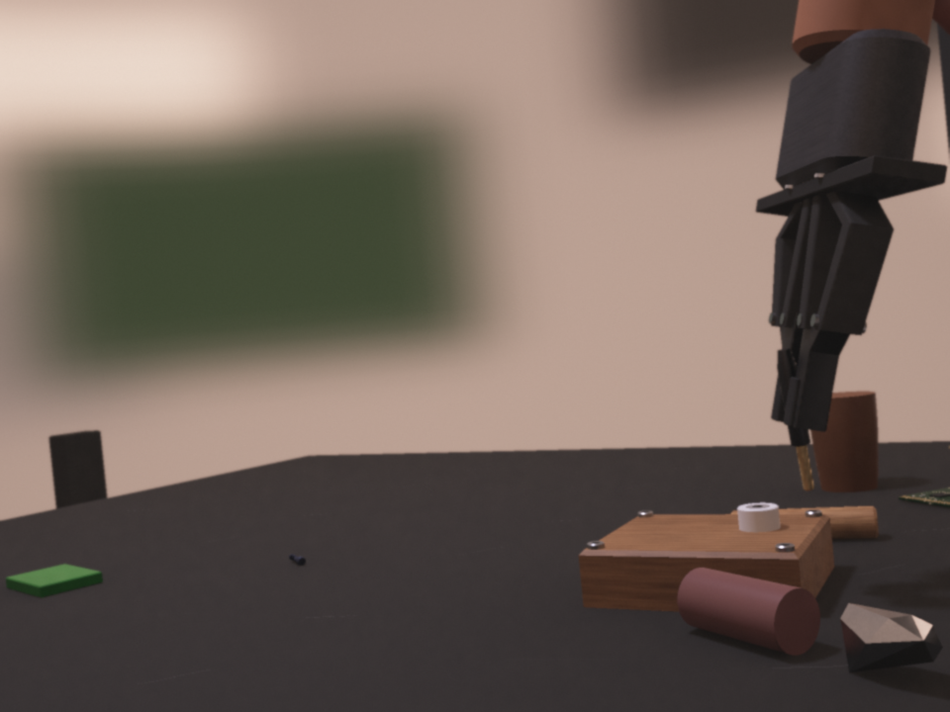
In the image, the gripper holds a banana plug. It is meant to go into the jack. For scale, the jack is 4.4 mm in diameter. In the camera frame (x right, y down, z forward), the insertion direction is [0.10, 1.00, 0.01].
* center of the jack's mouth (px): (757, 506)
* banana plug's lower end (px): (809, 489)
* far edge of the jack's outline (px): (757, 505)
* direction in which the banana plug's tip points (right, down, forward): [0.19, 0.98, 0.05]
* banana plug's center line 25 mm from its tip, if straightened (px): (803, 424)
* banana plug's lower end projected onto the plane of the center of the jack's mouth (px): (811, 511)
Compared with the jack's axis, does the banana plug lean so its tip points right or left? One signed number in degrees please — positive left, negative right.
-5
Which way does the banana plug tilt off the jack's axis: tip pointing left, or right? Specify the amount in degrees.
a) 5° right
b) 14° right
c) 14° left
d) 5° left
a
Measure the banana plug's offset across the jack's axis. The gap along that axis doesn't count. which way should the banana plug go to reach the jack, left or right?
left
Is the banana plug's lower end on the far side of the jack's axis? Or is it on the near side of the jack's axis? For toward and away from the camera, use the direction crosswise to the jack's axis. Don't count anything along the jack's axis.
near side
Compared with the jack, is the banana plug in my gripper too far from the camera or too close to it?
It's too close to the camera.
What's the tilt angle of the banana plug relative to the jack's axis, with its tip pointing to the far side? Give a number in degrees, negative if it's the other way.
4
